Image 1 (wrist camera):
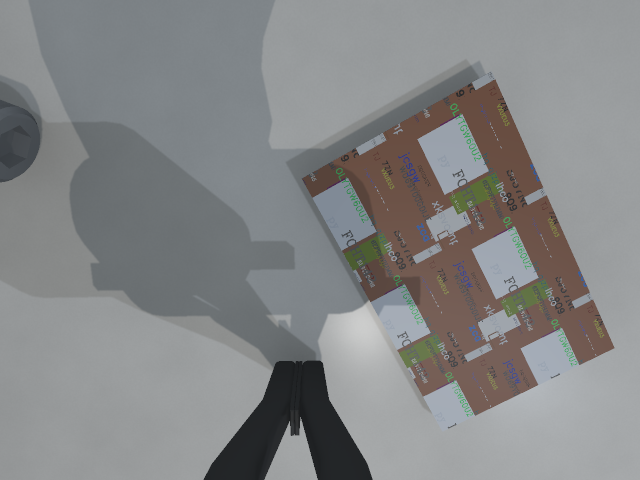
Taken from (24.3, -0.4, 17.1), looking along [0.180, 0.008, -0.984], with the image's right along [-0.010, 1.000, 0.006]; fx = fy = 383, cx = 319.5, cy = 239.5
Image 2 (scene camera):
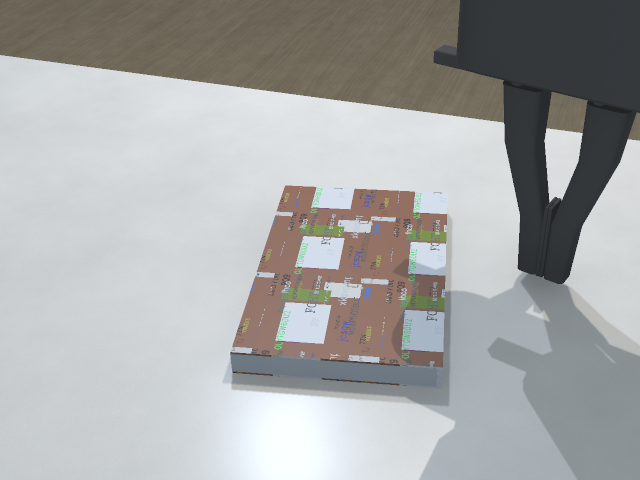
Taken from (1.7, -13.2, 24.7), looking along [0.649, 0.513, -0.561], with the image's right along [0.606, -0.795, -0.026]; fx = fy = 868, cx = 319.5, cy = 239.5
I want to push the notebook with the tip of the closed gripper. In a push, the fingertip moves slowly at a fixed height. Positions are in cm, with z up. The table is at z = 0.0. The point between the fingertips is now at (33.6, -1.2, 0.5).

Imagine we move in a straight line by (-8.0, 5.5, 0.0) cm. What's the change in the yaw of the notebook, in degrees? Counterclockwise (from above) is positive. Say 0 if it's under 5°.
-33

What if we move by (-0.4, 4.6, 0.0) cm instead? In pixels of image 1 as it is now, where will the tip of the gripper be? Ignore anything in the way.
(397, 364)

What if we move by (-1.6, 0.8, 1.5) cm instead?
(316, 354)

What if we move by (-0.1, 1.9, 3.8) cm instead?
(345, 422)
